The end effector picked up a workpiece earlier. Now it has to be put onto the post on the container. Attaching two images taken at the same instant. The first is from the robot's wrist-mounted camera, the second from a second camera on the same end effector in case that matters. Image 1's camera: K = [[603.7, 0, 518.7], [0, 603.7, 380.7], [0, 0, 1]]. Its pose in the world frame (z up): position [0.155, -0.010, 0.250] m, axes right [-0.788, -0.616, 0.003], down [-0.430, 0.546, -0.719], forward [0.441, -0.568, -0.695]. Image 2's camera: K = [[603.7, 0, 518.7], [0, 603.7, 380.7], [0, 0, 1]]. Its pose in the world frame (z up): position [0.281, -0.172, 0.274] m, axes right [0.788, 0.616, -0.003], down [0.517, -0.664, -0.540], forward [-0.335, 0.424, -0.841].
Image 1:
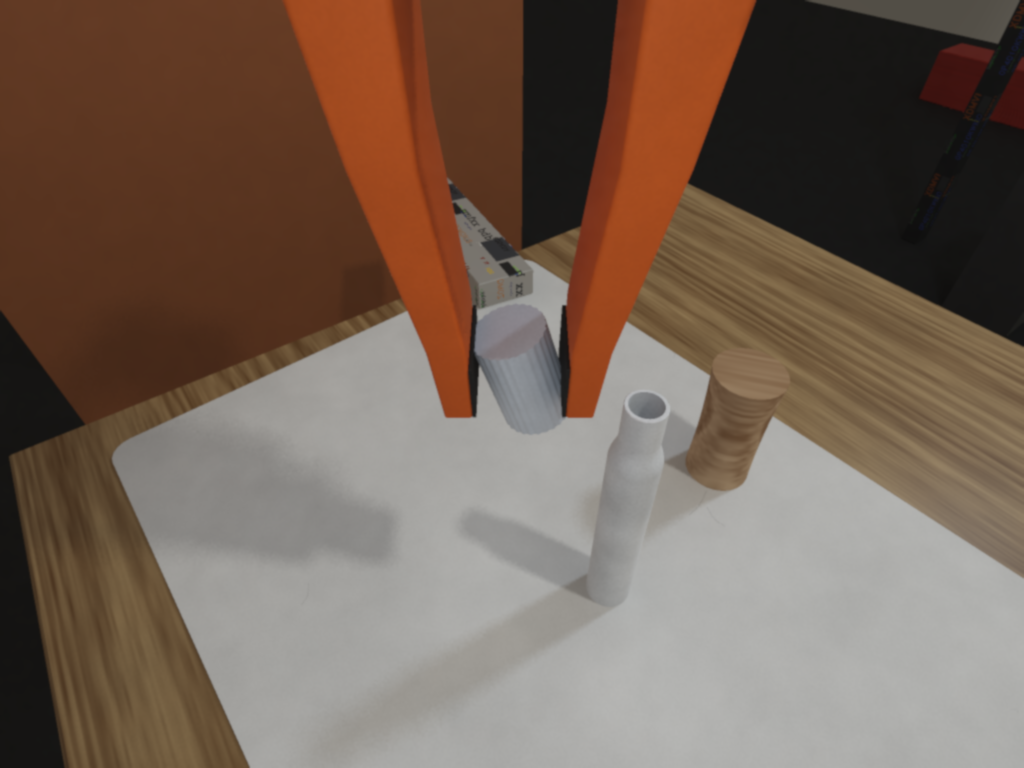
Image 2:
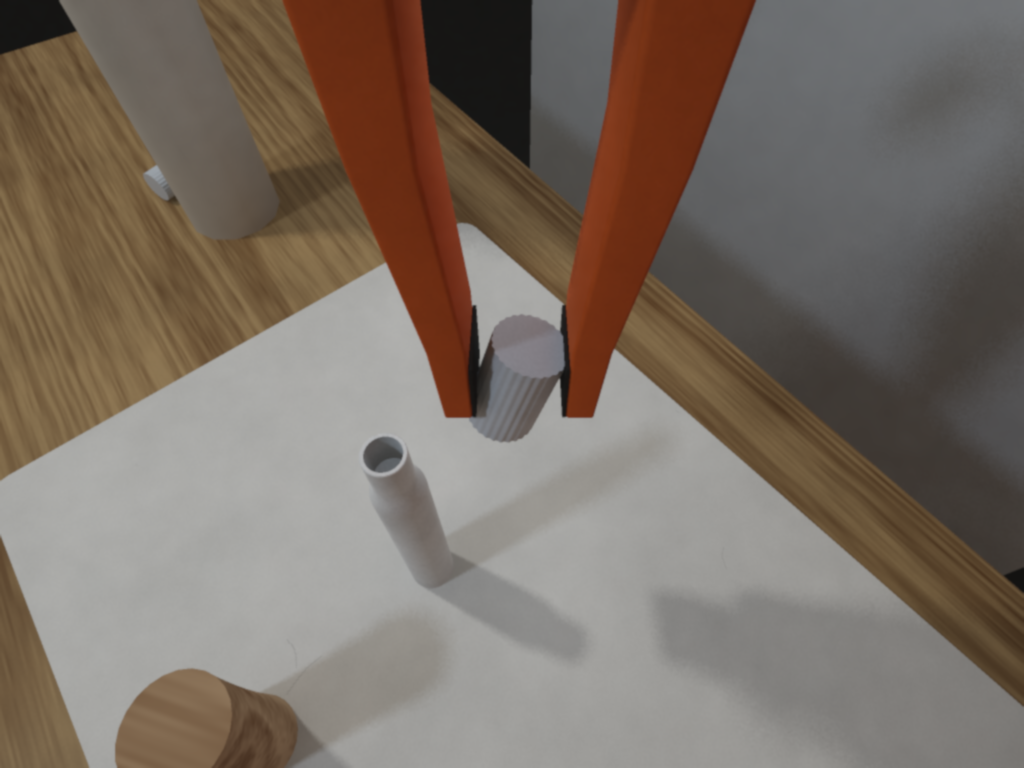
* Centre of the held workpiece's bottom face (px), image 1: [537, 406]
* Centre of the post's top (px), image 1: [646, 405]
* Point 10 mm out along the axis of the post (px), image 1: [651, 382]
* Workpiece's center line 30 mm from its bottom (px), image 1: [508, 333]
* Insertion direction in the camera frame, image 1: [0.00, 0.72, 0.70]
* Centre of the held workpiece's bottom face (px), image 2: [500, 411]
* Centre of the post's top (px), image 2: [383, 454]
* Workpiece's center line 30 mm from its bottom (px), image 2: [530, 347]
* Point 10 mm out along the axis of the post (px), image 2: [376, 438]
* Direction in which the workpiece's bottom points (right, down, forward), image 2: [-0.27, 0.57, 0.77]
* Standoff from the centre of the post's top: 8.8 mm
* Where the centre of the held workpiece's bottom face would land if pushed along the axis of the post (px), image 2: [501, 426]
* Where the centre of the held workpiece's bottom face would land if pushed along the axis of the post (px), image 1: [536, 427]
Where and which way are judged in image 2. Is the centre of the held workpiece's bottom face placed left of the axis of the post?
No
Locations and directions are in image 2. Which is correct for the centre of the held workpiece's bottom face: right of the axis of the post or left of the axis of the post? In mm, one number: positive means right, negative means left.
35.4
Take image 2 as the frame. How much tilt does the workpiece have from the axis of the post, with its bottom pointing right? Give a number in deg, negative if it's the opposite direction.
-16
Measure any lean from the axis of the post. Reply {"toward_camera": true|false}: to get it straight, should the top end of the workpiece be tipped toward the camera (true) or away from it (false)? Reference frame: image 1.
{"toward_camera": false}
